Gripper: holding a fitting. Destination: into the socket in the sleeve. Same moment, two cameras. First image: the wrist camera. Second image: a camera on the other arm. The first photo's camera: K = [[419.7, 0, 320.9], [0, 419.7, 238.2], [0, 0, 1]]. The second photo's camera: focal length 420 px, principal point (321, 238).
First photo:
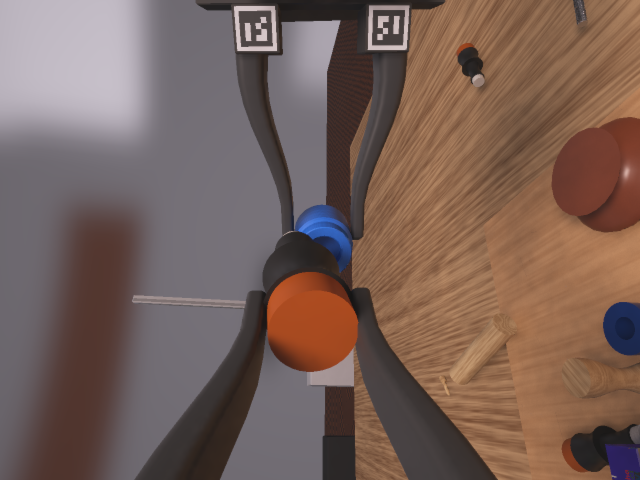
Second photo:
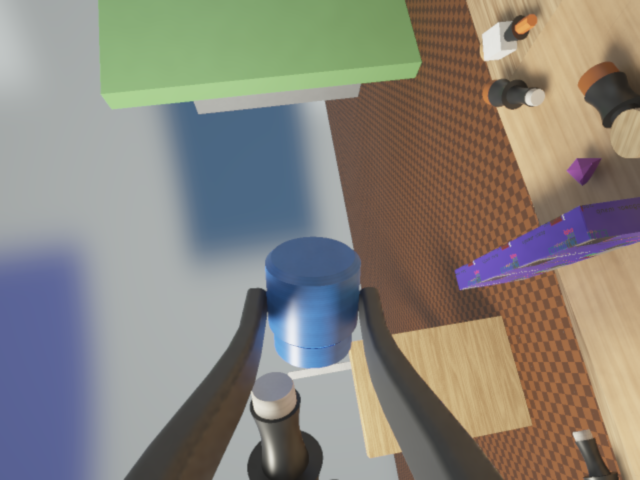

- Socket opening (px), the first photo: (324, 253)
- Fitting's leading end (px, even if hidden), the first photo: (294, 245)
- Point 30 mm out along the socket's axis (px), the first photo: (327, 283)
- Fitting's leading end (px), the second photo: (272, 386)
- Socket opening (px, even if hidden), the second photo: (313, 341)
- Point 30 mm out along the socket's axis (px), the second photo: (313, 408)
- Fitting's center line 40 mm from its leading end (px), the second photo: (287, 473)
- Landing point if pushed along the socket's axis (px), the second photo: (270, 359)
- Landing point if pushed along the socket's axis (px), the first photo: (295, 236)
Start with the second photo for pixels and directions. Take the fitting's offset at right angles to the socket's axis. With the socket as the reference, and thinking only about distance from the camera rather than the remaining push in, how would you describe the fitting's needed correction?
Further from the camera
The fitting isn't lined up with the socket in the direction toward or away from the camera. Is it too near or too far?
Too near
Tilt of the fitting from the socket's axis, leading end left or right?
Left
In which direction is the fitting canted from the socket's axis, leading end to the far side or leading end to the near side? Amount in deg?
Far side, 3°
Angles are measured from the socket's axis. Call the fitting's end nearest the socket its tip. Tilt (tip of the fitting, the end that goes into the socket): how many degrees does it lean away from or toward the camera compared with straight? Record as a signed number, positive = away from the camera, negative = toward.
3°
